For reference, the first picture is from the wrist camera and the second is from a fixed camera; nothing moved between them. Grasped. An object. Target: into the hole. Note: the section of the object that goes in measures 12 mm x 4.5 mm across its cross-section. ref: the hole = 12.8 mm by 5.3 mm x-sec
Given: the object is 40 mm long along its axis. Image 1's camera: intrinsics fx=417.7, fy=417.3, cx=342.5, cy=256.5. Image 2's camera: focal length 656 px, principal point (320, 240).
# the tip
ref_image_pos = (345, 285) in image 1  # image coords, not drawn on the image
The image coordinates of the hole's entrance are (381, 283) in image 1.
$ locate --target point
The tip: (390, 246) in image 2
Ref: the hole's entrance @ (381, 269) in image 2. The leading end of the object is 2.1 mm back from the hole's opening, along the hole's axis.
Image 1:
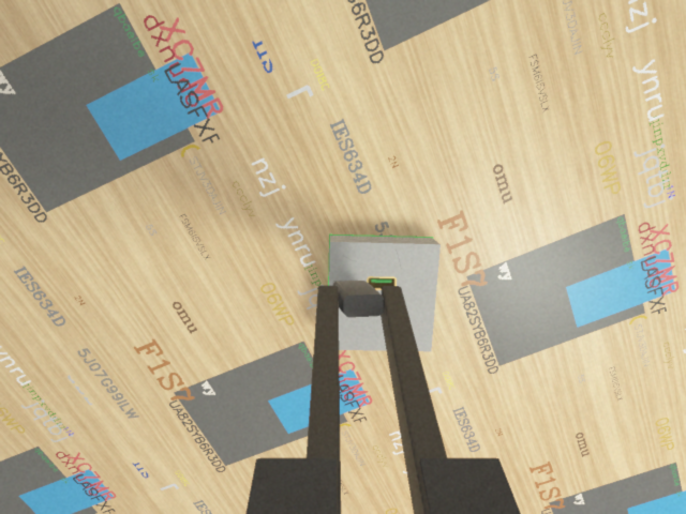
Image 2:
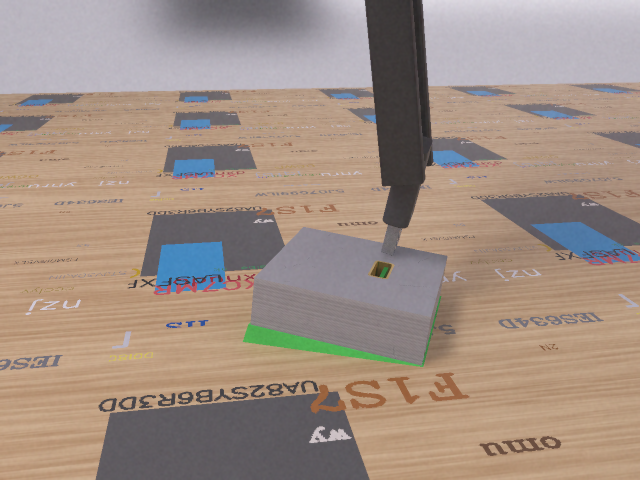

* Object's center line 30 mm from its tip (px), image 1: (358, 299)
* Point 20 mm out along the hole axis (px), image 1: (386, 297)
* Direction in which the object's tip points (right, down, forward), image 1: [-0.17, -0.13, 0.98]
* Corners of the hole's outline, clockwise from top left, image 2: (377, 261), (392, 264), (385, 278), (369, 275)
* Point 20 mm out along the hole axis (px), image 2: (390, 212)
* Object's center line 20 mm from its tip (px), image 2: (403, 196)
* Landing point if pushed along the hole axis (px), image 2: (389, 251)
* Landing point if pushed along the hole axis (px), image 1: (345, 283)

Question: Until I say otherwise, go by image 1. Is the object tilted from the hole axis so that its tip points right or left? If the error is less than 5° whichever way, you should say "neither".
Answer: Left

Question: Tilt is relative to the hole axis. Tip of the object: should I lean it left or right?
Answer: Right.

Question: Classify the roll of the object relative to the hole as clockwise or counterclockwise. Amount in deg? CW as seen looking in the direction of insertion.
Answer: Counterclockwise, 1°

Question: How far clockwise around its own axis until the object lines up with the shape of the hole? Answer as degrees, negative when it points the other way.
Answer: +1

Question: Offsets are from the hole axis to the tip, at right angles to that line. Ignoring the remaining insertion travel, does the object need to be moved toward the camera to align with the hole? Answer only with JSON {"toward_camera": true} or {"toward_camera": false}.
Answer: {"toward_camera": false}

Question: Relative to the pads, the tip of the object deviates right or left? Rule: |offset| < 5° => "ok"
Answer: Left

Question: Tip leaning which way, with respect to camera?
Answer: Away from the camera.

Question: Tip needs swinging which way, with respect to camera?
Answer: Toward the camera.

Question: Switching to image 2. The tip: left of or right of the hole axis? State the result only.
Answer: Right

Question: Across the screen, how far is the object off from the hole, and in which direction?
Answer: 1.6 mm to the right
